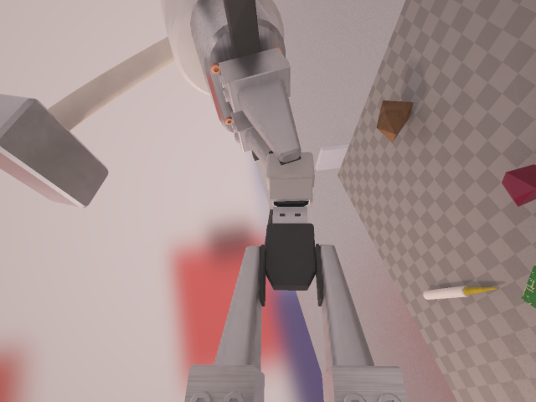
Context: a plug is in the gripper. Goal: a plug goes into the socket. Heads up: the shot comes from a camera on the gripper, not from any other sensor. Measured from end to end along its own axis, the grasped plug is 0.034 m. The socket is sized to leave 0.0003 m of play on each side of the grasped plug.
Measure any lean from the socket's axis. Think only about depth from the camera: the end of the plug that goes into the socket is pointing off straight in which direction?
Away from the camera
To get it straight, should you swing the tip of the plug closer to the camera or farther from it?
closer
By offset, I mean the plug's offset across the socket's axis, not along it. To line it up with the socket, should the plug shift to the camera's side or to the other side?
the camera's side
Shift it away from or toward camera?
Toward
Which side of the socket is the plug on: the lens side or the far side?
the far side
